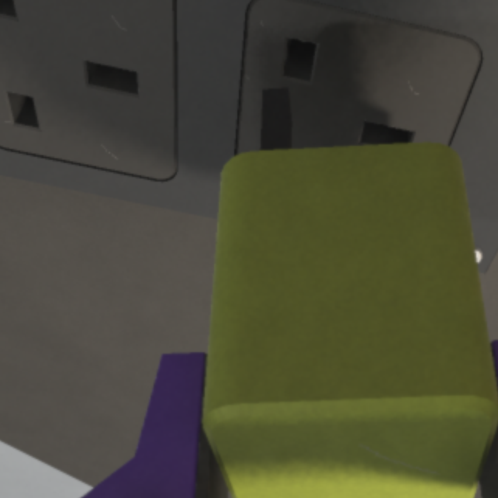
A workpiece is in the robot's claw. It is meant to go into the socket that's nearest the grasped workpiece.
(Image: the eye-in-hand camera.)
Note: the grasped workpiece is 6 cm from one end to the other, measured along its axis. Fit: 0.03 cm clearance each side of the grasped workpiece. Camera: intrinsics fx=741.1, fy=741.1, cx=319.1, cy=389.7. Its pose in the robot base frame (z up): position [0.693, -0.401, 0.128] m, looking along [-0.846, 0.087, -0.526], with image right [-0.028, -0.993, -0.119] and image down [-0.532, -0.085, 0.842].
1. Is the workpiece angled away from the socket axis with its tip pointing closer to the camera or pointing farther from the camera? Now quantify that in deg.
0.8 degrees closer

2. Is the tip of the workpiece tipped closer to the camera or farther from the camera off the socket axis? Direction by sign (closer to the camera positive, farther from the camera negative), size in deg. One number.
0.8

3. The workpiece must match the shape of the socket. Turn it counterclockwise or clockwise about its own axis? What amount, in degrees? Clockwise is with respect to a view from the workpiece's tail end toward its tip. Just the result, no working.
12.2 degrees clockwise

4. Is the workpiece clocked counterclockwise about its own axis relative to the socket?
yes

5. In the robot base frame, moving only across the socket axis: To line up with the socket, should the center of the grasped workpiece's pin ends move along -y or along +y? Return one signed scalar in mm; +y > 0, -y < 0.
0.0

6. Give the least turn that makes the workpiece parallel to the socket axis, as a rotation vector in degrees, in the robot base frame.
[-8, 2, 0]

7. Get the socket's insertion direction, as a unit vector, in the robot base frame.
[0.00, 0.00, -1.00]

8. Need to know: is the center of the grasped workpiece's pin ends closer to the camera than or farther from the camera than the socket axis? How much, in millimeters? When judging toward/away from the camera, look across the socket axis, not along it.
0.2 mm farther

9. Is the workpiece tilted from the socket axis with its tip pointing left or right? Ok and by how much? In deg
7.7 degrees left

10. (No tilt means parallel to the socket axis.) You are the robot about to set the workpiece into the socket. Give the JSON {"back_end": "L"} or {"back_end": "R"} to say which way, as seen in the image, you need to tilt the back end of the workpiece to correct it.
{"back_end": "L"}

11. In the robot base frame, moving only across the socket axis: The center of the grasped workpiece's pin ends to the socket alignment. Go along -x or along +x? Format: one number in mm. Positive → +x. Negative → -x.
0.1

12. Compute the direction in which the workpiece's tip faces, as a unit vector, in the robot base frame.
[0.03, 0.13, -0.99]
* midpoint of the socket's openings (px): (344, 129)
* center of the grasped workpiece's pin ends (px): (340, 154)
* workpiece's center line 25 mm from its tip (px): (344, 269)
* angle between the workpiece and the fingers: 0.0 degrees
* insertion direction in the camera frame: [0.12, -0.84, 0.53]
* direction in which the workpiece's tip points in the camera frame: [-0.01, -0.86, 0.51]

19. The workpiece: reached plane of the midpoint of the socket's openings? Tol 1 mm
no
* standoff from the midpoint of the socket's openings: 6.4 mm
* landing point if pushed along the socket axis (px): (344, 130)
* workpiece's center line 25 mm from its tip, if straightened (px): (323, 265)
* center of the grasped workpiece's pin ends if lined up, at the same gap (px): (340, 154)
